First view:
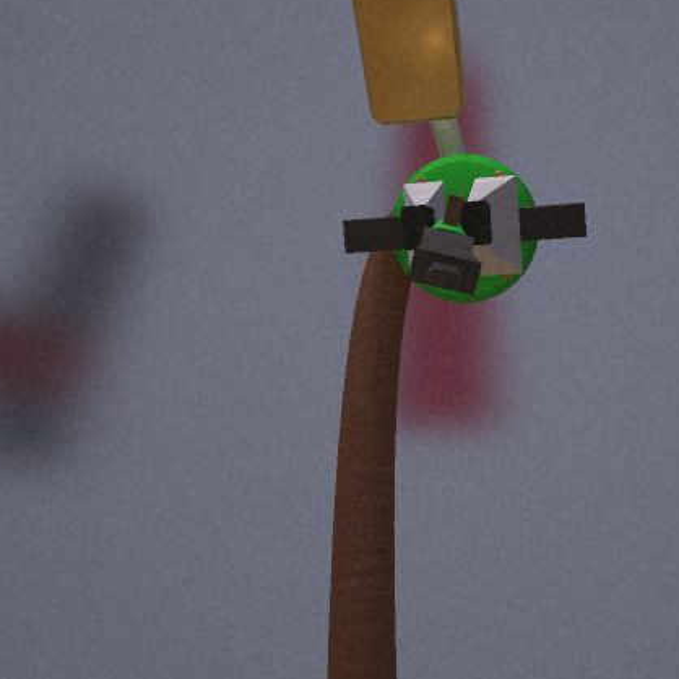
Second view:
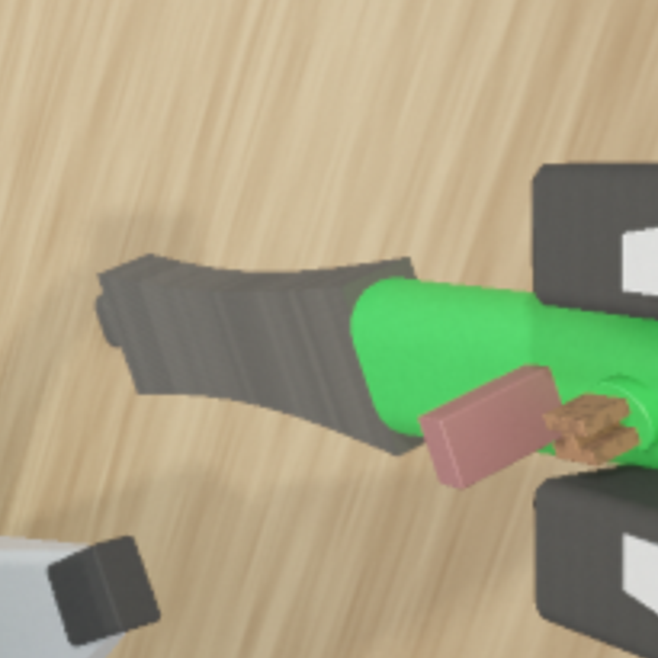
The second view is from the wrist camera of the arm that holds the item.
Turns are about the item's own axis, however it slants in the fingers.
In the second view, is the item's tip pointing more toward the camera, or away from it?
Away

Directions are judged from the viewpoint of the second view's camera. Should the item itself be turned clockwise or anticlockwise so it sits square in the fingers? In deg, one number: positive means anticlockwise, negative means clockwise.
-18
